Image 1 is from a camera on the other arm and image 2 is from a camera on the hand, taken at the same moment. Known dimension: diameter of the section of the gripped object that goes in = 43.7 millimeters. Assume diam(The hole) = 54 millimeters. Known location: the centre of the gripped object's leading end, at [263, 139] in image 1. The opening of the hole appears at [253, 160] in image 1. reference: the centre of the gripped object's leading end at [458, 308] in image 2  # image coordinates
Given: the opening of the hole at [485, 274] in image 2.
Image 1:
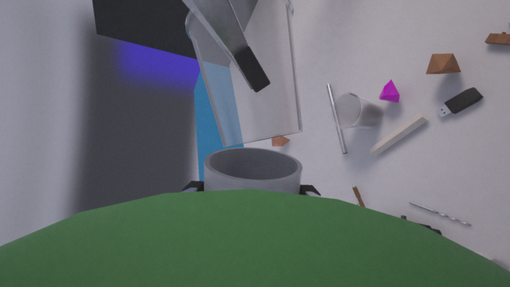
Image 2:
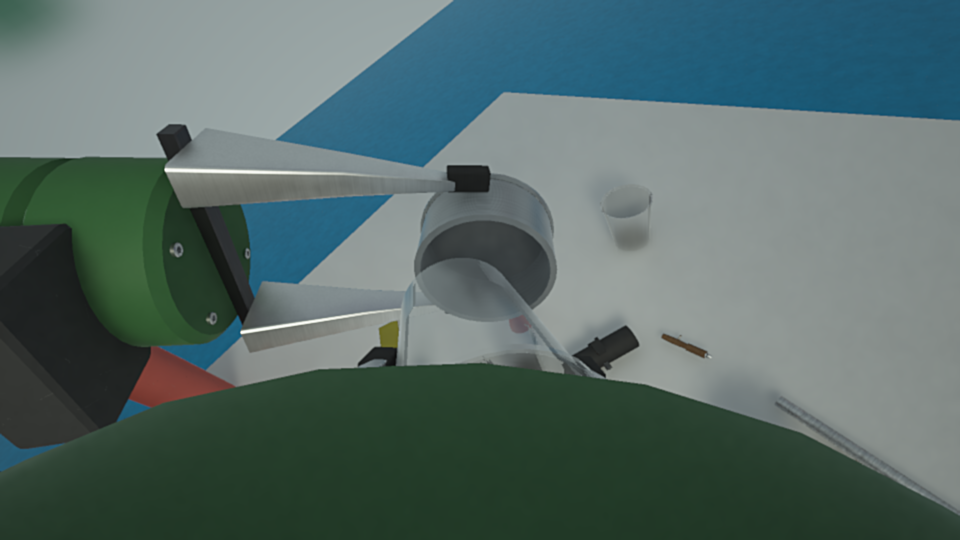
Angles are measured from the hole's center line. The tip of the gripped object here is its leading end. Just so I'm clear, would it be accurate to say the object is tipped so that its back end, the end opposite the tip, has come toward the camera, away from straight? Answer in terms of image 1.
No
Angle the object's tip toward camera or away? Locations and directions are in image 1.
away
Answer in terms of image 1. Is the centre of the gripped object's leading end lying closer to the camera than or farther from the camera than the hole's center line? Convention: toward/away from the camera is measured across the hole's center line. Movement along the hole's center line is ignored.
closer
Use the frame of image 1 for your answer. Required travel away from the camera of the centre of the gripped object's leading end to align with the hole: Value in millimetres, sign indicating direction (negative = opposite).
9.6
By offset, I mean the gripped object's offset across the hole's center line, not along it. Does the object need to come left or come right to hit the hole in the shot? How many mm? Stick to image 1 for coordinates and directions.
Left, 4.5 mm
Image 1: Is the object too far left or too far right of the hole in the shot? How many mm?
Right, 4.5 mm
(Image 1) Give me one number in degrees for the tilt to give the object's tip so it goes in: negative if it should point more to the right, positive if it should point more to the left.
+16°
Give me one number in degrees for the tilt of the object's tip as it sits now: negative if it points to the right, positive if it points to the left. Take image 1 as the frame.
-16°
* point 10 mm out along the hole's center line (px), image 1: [254, 145]
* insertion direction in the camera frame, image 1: [-0.07, 0.96, 0.26]
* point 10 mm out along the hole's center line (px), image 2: [484, 291]
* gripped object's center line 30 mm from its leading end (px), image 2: [473, 356]
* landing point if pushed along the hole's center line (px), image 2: [461, 280]
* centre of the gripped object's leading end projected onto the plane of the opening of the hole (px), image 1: [260, 167]
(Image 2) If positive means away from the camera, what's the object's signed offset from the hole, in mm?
+4.2 mm
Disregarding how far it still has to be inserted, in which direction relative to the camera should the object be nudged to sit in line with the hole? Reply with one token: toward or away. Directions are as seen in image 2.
toward
